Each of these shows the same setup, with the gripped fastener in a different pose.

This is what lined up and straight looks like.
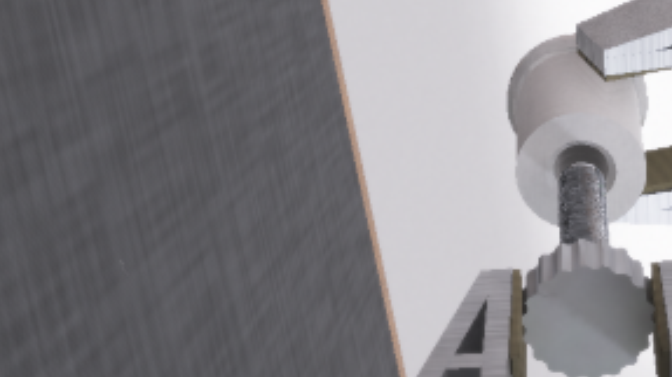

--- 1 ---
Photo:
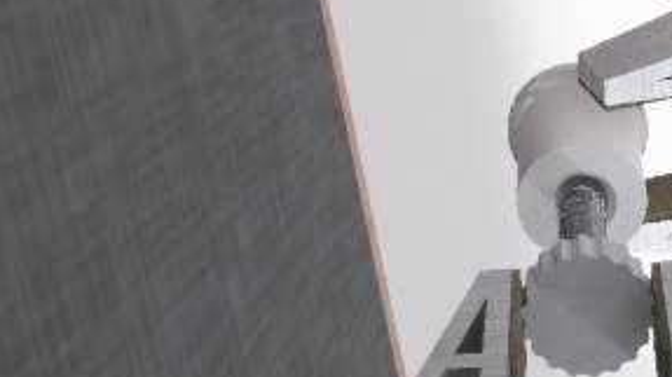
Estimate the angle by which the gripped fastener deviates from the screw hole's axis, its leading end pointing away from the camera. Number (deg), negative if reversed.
7
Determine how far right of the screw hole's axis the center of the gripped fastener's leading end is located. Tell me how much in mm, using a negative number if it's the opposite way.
-0.1
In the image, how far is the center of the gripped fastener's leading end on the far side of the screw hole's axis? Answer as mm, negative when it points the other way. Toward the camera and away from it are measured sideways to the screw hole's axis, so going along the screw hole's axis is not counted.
-0.3
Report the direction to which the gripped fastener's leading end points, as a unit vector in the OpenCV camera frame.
[-0.06, -0.30, 0.95]
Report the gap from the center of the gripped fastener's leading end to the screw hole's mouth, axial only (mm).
1.7 mm

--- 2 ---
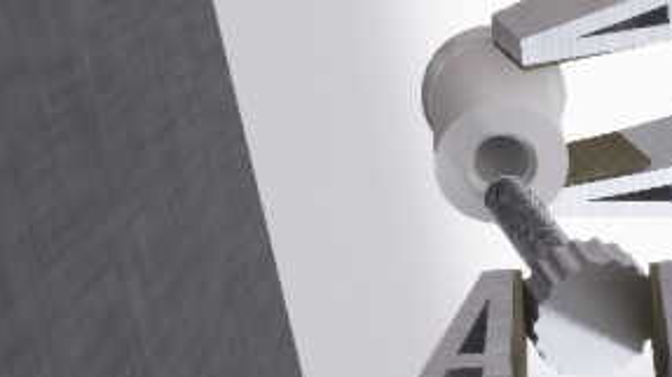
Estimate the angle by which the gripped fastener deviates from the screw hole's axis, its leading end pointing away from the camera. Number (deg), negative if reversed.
0
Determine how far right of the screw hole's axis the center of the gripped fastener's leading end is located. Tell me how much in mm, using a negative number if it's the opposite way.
0.1
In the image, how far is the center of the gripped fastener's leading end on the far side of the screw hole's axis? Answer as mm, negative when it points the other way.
3.9
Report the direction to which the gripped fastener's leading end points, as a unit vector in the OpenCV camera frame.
[-0.36, -0.36, 0.86]
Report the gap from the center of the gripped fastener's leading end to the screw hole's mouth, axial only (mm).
0.8 mm

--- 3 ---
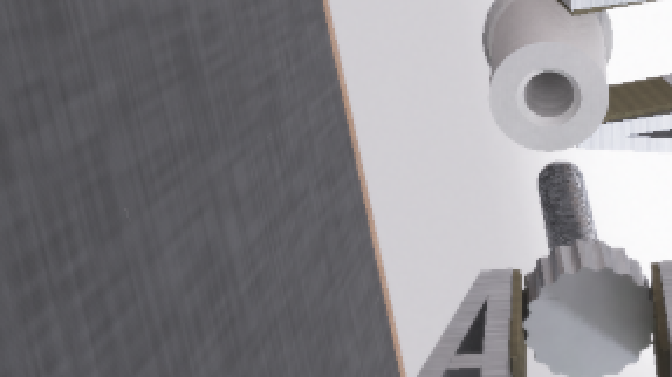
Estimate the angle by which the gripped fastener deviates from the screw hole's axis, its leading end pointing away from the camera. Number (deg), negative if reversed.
-1
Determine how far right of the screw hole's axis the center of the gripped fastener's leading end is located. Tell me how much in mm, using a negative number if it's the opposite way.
1.3
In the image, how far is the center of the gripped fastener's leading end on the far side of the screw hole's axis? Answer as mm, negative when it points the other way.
0.5
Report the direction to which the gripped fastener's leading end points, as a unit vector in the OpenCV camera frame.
[-0.14, -0.43, 0.89]
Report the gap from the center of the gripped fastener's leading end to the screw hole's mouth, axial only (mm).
24.4 mm

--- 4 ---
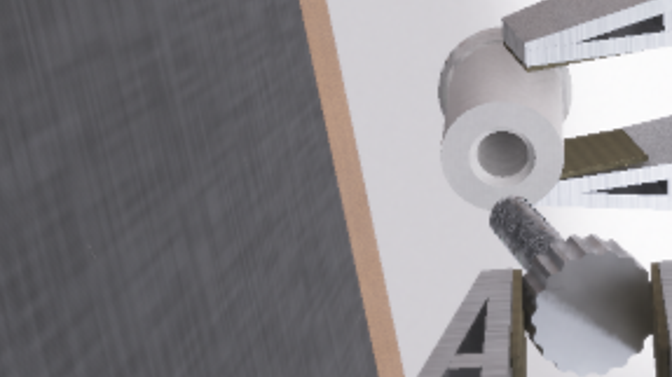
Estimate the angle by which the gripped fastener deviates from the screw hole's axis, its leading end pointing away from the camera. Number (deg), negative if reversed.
10
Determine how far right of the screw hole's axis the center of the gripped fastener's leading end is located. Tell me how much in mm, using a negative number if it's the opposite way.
1.5
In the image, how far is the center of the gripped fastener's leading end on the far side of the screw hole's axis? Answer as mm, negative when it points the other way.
-0.5
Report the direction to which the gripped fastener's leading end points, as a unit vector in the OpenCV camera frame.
[-0.34, -0.26, 0.90]
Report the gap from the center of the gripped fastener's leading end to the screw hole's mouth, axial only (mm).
17.7 mm

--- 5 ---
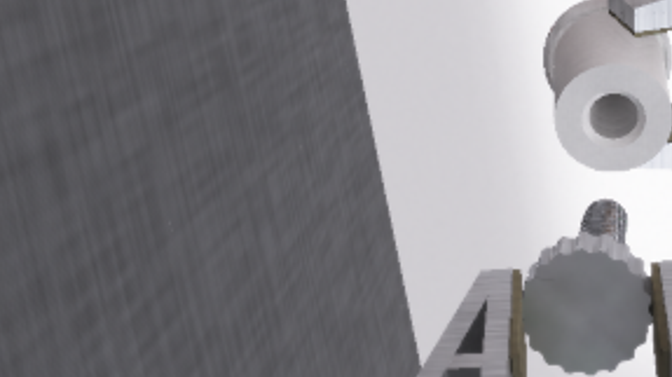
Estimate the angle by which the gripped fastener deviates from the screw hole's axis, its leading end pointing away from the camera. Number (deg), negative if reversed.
11
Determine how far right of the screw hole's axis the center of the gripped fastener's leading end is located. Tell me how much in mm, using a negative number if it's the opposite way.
-2.2
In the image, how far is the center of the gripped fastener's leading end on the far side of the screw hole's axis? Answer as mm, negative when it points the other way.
2.5
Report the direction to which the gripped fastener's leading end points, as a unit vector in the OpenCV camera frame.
[0.04, -0.24, 0.97]
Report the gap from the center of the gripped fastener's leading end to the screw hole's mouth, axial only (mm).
24.7 mm

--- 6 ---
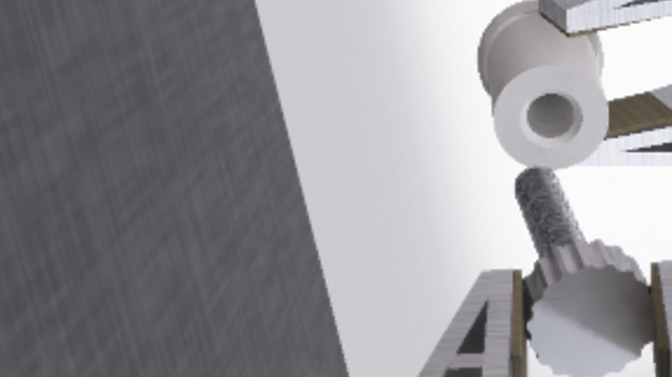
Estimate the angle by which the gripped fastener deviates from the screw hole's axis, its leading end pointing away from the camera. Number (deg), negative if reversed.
-1
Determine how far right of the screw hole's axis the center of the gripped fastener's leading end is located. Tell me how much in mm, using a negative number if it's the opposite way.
-3.5
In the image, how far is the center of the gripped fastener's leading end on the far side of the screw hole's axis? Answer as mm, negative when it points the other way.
-5.3
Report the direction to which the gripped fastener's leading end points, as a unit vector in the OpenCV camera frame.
[-0.24, -0.41, 0.88]
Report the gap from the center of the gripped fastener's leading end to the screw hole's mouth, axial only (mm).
30.0 mm

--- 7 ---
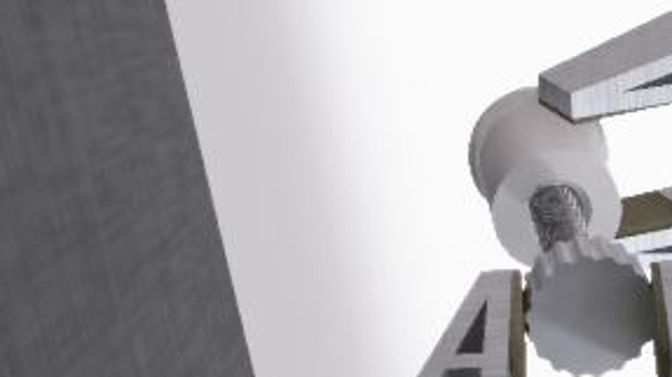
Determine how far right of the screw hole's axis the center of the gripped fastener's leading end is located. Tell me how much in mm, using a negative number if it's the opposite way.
-0.3
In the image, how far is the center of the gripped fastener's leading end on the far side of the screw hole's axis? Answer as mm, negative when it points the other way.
-2.2
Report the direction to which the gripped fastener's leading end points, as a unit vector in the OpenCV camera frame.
[-0.18, -0.32, 0.93]
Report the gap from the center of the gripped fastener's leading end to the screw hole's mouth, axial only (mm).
2.3 mm
